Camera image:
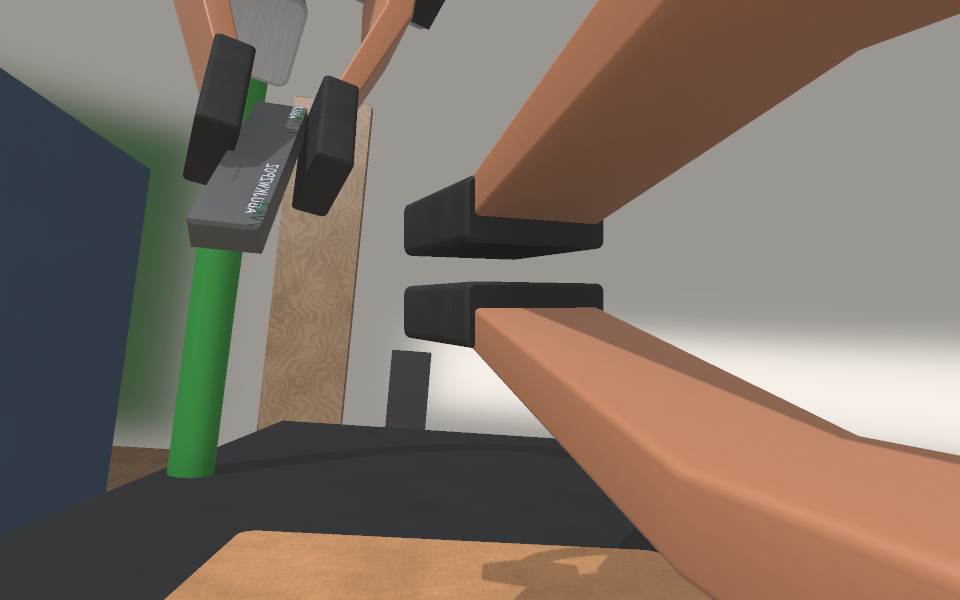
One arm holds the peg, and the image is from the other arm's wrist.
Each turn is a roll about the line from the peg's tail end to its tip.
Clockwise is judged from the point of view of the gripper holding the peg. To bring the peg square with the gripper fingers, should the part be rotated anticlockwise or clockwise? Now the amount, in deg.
Anticlockwise, 16°
